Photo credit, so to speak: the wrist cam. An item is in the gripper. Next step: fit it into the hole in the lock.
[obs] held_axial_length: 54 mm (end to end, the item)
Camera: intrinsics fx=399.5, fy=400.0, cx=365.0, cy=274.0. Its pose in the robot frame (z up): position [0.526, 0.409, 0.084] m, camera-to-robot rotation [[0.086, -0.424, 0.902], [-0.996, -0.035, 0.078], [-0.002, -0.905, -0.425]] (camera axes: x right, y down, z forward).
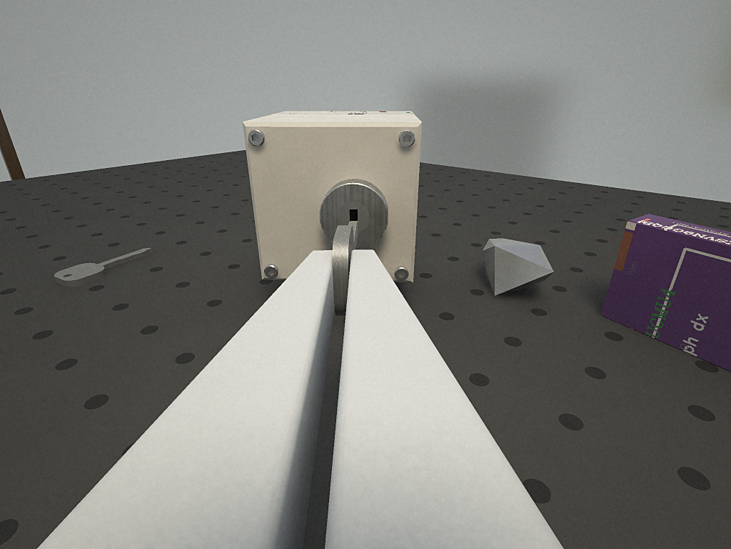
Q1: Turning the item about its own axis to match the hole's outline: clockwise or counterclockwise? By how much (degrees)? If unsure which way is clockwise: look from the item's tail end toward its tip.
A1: Clockwise, 1 degree

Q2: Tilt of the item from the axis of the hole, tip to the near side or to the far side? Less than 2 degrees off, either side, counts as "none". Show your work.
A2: If it were straight, the item would be seen about 18° from end-on
It's seen about 17° from end-on
Its tail end leans 18 - 17 = 1° to the near side, so its tip points to the far side
=> none

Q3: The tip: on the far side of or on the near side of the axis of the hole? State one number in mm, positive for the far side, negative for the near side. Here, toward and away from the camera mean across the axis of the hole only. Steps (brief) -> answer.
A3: Tip at (354, 223), hole at (353, 217)
Gap along the axis ≈ 11.4 mm
Pushed straight in, it lands at (356, 214)
Its miss has a component of 4.1 px to the near side
Scale that way ≈ 2.47 px/mm
Offset = 4.1 / 2.47 = 1.7 mm
=> -1.7

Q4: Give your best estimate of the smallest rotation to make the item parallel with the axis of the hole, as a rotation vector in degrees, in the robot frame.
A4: [0, -2, -1]

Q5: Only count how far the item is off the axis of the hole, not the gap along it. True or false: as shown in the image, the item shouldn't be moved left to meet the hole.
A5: False

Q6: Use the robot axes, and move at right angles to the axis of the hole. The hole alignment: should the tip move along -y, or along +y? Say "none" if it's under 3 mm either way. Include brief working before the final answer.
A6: Move right ≈ -0.7 mm, along [0.04, -0.97, -0.24]
Move to the far side ≈ 1.7 mm, along [-0.01, 0.24, -0.97]
y: -0.7 × -0.97 + 1.7 × 0.24 = 1.1 mm
=> none

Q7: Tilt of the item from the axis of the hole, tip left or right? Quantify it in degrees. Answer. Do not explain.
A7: 0 degrees

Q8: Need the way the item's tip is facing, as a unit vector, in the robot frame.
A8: [1.00, 0.05, -0.03]

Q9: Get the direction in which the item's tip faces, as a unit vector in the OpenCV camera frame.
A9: [0.03, -0.40, 0.92]

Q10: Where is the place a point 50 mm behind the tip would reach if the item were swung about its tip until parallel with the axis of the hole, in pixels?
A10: (339, 284)

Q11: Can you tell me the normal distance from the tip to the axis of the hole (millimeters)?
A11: 1.8 mm
